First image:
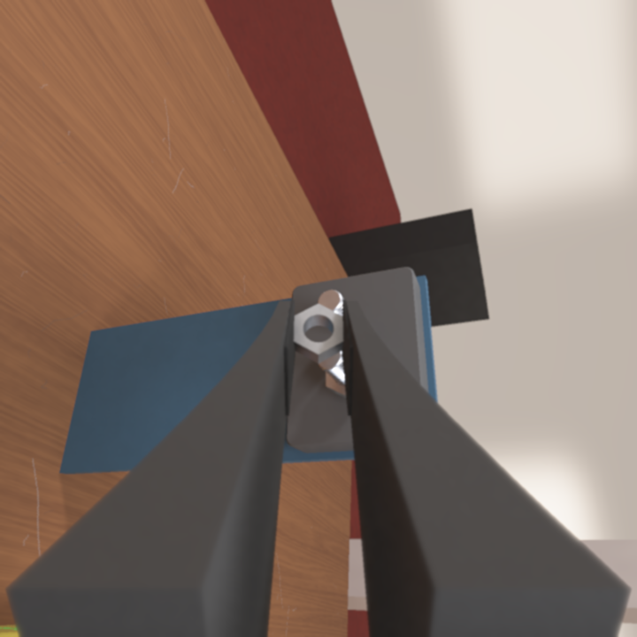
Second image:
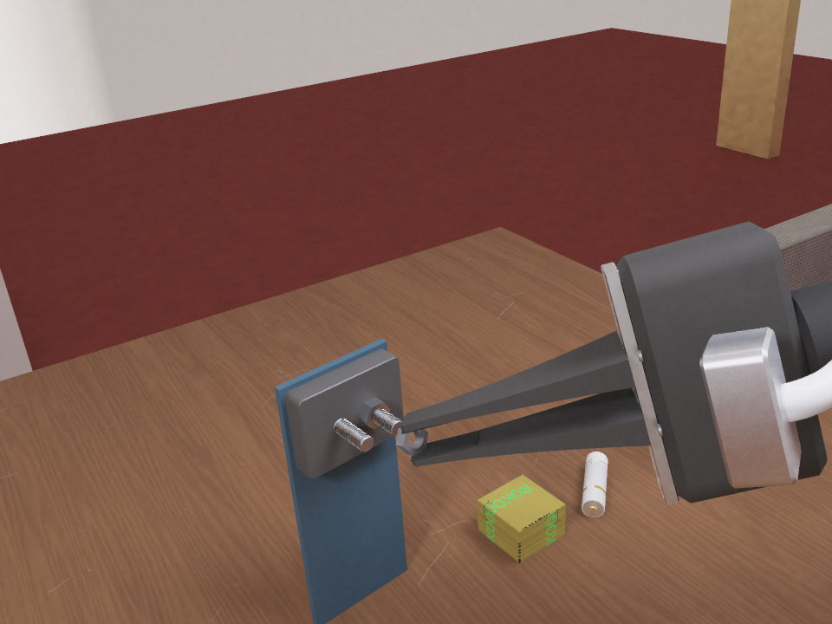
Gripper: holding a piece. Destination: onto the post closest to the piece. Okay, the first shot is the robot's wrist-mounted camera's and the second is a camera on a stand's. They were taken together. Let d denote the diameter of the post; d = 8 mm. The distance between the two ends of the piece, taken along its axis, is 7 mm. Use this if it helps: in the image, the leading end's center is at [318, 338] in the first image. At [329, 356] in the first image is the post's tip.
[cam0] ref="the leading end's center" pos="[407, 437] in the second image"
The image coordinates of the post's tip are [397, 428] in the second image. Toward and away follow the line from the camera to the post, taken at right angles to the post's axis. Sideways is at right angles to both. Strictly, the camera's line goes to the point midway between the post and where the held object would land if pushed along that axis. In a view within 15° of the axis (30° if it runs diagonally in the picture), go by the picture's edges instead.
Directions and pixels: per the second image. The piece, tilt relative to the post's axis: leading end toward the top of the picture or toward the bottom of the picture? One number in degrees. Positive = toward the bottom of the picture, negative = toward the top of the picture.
+12
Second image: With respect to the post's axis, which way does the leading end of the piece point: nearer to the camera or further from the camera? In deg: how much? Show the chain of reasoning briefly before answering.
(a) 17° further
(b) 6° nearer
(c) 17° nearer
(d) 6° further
Leading end at [407, 437]
10 mm back along its center line: [419, 440]
If it were straight, that would be at [421, 447]
The difference has a component of 4.0 px nearer to the camera
At about 1.4 px/mm, that's 4.0 / 1.4 = 2.9 mm
Its rear end leans asin(2.9 / 10) = 17° that way, so its leading end points further from the camera
So: a
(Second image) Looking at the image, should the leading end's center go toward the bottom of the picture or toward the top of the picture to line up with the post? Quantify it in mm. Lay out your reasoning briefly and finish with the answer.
Leading end at [407, 437], post at [397, 428]
Gap along the axis ≈ 9.6 mm
Pushed straight on, it lands at [395, 429]
Its miss has a component of 2.4 px toward the bottom of the picture
Scale that way ≈ 2.12 px/mm
Offset = 2.4 / 2.12 = 1.1 mm
So: 1.1 mm up
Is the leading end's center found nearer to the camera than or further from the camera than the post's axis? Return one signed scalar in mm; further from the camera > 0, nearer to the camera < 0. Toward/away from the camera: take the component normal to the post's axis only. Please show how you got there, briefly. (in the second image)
The second image: leading end at [407, 437], post at [397, 428]
The first image: leading end at [318, 338], post at [329, 356]
Let g be the gap along the axis, d the offset away from the second image's camera, and s the offset downward in the second image
s ≈ 1.1 mm
In the second image it looks 6.3 mm out along the axis: 0.75 g + 0.66 d = 6.3
In the first image it looks 1.4 mm across the axis (right is positive): -1.0 d + 0.03 s = 1.4
Solving: g = 9.6 mm, d = -1.4 mm
So: -1.4
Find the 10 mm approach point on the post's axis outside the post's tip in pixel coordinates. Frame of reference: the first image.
[316, 344]
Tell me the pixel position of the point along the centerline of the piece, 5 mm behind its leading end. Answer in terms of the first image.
[318, 331]
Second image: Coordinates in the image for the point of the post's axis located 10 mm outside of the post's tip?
[411, 437]
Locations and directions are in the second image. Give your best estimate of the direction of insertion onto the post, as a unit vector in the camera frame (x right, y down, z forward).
[-0.64, -0.32, 0.70]
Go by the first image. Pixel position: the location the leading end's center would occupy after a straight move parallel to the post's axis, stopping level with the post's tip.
[330, 351]
